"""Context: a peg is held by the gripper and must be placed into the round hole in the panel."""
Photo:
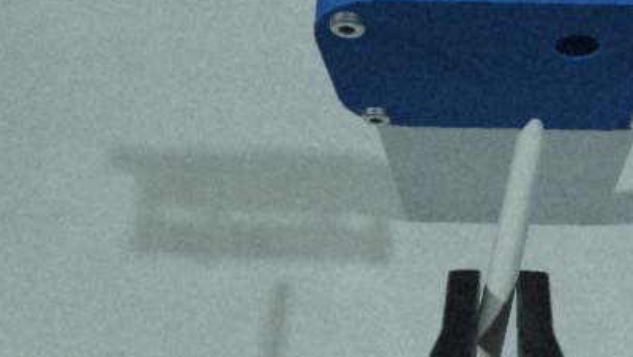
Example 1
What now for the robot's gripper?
Tilt the peg's tail end 12° right and 17° closer to the camera, pivoting on its tip. Move the peg 6 mm right and 12 mm closer to the camera. Then push it straight in.
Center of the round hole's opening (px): [577, 48]
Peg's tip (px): [536, 119]
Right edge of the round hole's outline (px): [600, 47]
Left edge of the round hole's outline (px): [554, 48]
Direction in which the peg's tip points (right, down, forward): [0.21, -0.98, 0.02]
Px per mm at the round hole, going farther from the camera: 3.4
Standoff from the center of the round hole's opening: 6 mm
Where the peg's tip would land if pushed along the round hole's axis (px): [536, 86]
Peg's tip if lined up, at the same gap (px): [577, 84]
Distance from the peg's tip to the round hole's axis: 13 mm
